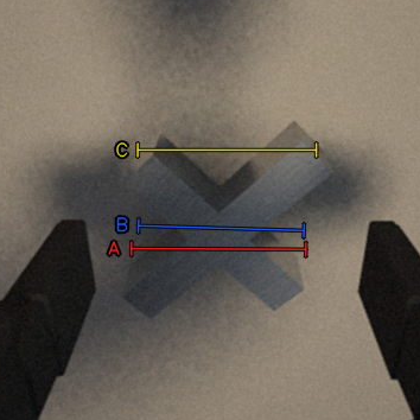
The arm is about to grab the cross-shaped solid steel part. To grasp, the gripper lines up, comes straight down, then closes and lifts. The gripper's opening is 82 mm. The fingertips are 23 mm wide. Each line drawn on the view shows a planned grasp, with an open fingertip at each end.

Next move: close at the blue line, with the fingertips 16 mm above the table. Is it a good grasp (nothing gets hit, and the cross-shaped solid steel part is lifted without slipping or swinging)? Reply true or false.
true
